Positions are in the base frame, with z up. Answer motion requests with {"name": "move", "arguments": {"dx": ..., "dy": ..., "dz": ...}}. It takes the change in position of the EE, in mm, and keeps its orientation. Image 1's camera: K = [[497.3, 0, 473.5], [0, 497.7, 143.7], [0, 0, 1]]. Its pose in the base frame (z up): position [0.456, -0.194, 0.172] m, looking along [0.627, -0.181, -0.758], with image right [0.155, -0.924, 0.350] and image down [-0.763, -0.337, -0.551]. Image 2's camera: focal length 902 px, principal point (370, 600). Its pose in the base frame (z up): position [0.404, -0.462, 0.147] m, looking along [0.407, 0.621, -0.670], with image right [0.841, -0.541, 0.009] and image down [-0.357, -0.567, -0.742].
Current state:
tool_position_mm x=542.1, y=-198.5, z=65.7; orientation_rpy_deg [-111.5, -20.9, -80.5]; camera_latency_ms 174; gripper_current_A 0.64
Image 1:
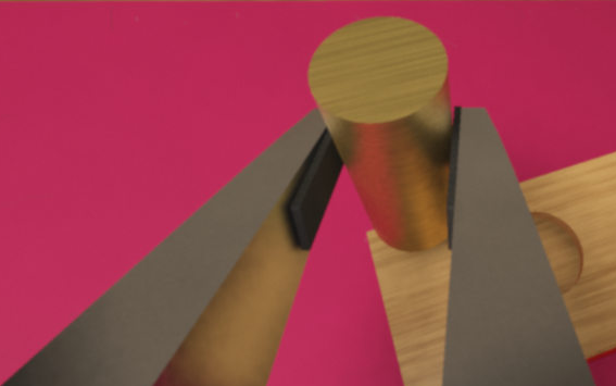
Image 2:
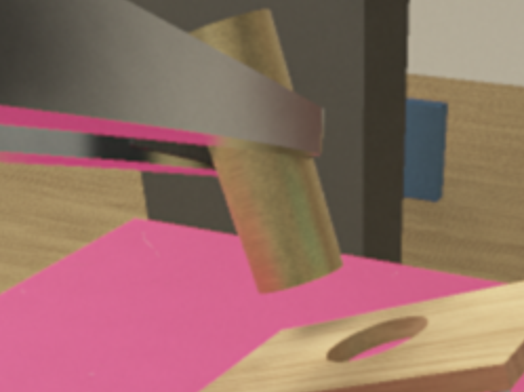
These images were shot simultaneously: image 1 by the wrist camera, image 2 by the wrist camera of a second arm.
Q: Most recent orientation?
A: [-111.5, -20.9, -80.5]
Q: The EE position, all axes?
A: x=542.1, y=-198.5, z=65.7
